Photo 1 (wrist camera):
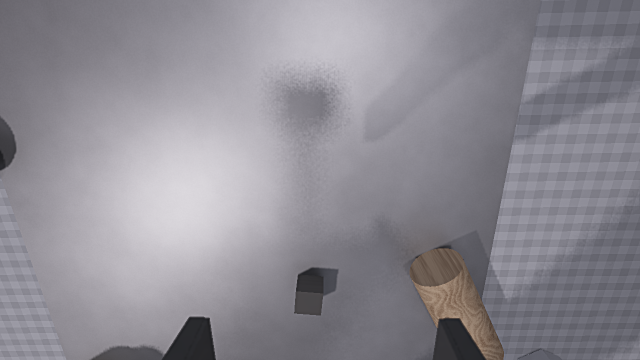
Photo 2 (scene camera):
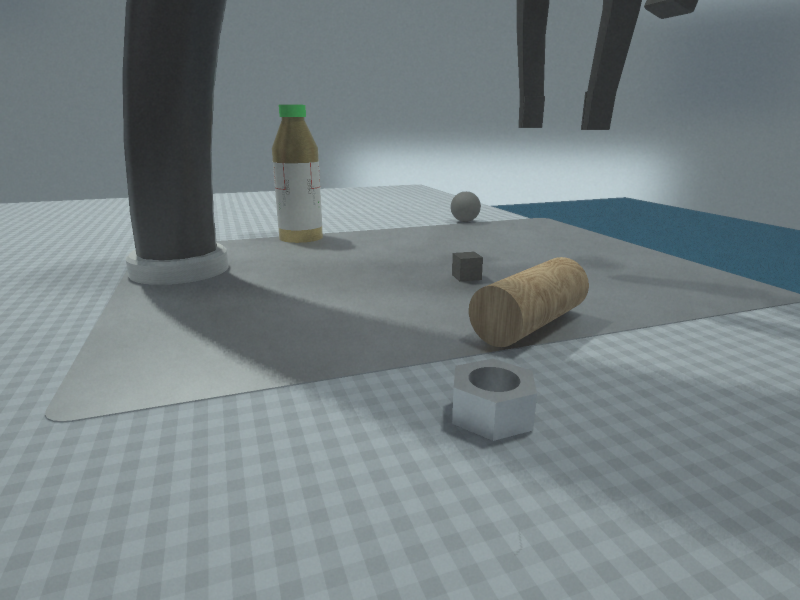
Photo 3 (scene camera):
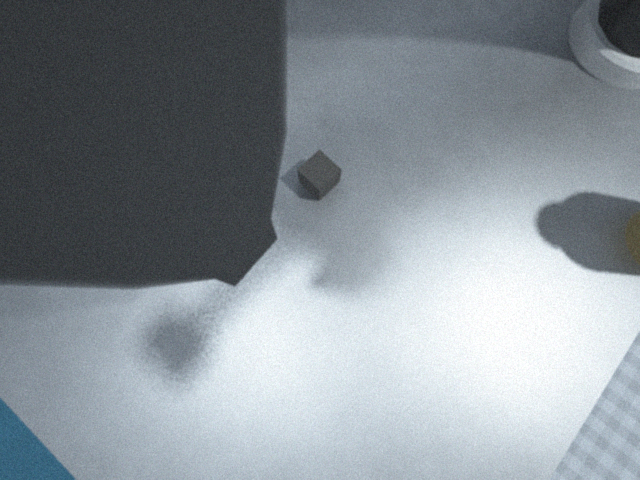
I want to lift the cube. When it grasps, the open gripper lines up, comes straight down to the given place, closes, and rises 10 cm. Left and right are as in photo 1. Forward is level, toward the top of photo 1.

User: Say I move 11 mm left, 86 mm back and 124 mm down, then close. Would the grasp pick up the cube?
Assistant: Yes

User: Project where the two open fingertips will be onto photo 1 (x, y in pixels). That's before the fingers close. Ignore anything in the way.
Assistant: [260, 300] and [360, 300]

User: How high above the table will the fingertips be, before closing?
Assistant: 7 mm

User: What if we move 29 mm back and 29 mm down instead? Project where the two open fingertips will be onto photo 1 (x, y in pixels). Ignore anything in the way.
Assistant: [239, 338] and [408, 339]

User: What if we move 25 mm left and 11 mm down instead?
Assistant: [160, 318] and [364, 318]

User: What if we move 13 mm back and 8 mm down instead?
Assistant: [223, 347] and [424, 349]
